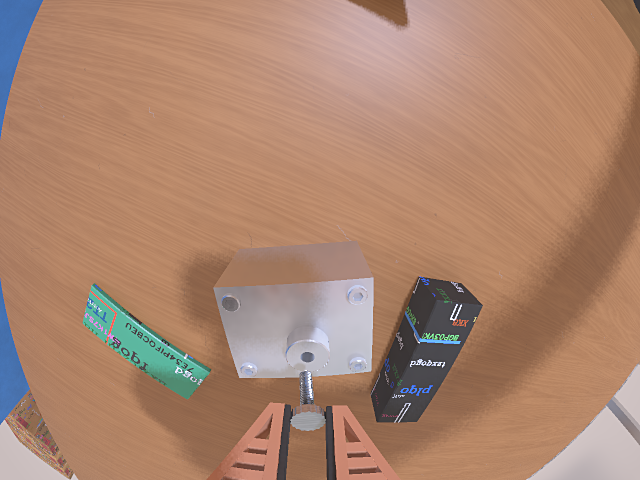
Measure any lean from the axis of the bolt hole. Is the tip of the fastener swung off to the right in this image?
No.
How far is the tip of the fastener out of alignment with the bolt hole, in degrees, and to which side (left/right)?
3 degrees, left
